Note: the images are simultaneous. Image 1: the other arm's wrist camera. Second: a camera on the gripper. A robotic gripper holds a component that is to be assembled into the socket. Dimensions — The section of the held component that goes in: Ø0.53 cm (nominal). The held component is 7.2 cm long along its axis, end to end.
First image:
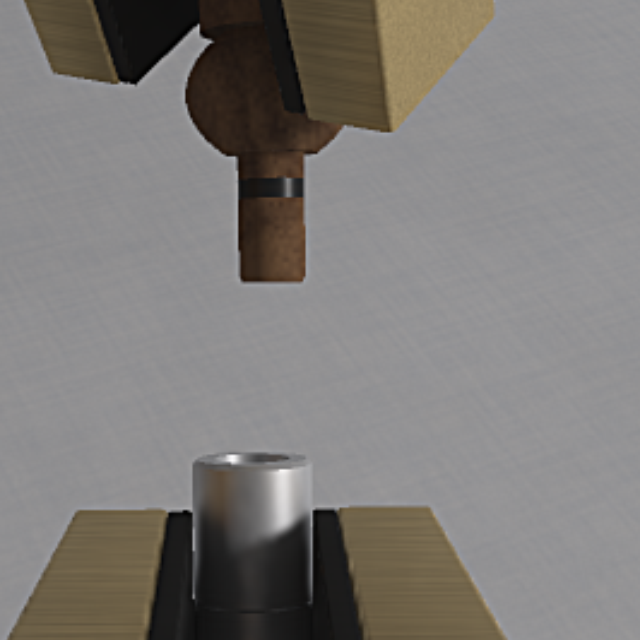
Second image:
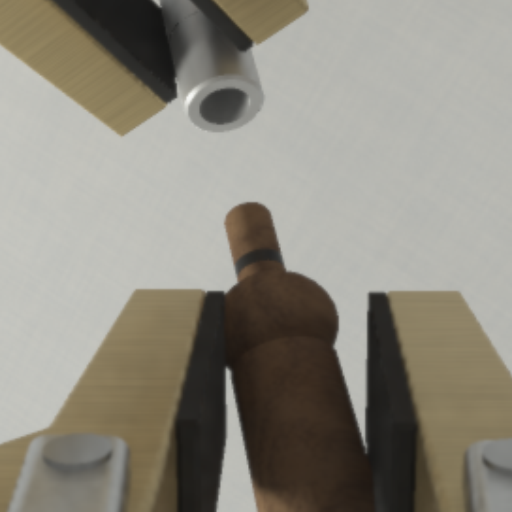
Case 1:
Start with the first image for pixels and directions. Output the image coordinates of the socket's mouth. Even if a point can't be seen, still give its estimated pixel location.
(251,458)
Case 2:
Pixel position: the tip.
(272,282)
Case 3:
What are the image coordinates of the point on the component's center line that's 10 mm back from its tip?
(270,157)
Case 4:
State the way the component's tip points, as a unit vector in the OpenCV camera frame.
[0.02, 1.00, 0.10]
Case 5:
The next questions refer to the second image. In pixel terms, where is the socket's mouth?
(224,106)
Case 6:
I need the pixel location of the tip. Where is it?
(246,215)
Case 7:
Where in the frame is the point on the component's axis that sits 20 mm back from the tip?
(284,369)
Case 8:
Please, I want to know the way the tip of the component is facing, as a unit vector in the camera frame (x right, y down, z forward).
[-0.19, -0.78, 0.60]
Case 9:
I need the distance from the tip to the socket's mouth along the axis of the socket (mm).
14.0
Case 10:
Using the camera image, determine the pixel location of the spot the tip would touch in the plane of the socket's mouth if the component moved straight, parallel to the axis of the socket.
(224,124)
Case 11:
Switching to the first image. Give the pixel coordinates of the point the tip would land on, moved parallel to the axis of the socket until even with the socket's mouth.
(274,454)
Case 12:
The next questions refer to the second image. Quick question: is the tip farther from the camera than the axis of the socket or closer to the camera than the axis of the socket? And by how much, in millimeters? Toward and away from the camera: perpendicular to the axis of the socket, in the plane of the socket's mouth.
3.0 mm farther
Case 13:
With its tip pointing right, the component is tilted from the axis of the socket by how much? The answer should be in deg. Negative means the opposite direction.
0.0
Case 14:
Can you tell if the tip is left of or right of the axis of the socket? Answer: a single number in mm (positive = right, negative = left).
-0.6
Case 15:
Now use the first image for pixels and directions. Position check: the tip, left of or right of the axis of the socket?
Right
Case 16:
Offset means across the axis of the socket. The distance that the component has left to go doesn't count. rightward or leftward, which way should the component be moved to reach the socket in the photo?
leftward
